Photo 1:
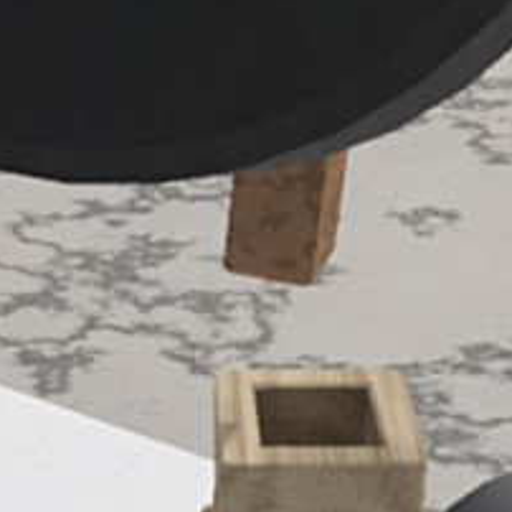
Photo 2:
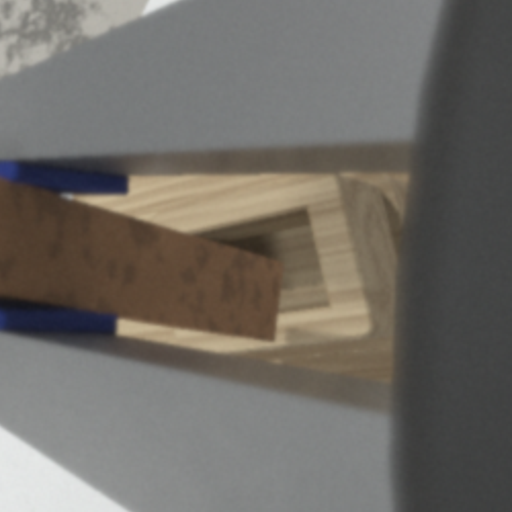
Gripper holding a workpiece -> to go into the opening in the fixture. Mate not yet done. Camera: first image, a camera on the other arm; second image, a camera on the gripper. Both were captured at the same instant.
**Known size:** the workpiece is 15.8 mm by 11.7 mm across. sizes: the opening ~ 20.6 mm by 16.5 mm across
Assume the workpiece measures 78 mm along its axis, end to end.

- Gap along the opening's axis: 23 mm
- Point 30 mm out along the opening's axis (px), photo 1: [322, 205]
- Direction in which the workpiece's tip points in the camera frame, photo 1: [-0.12, 0.90, 0.41]
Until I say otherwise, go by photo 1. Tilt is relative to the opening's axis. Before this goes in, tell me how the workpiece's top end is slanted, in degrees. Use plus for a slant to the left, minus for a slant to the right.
-6°
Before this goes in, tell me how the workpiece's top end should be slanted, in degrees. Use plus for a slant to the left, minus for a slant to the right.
+6°
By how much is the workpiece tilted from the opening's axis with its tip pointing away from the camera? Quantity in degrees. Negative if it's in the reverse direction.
-2
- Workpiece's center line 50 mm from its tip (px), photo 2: [34, 253]
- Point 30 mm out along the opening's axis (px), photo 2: [173, 263]
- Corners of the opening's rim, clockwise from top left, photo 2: [184, 235], [305, 208], [328, 306], [202, 324]
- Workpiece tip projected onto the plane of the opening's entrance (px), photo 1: [275, 425]
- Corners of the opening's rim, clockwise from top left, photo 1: [253, 383], [368, 383], [383, 444], [260, 445]
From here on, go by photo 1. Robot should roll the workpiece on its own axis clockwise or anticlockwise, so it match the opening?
anticlockwise
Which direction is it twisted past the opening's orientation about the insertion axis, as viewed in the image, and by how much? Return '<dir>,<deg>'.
clockwise,16
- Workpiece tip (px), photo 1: [279, 264]
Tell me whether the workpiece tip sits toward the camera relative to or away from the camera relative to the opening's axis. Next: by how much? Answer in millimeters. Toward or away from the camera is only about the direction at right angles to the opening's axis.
Toward, 4 mm
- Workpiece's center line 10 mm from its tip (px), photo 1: [288, 191]
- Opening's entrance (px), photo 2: [252, 268]
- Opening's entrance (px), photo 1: [316, 413]
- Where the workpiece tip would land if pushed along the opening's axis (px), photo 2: [284, 298]
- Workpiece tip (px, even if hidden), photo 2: [227, 297]
